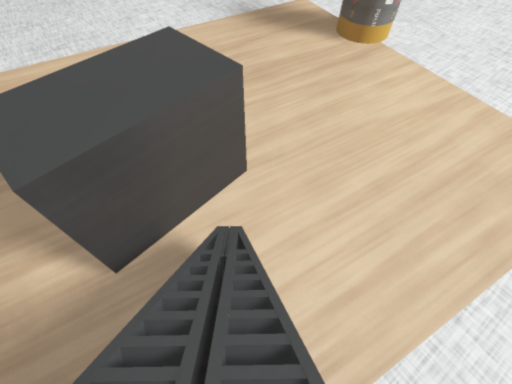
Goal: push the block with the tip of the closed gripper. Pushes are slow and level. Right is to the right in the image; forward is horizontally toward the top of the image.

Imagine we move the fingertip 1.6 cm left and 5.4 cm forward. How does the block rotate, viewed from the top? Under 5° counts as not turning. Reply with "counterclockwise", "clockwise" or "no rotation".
counterclockwise

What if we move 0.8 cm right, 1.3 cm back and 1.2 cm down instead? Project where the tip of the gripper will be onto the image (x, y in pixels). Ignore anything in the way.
(250, 281)

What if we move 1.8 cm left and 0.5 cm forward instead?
(188, 229)

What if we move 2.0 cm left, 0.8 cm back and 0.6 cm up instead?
(174, 253)
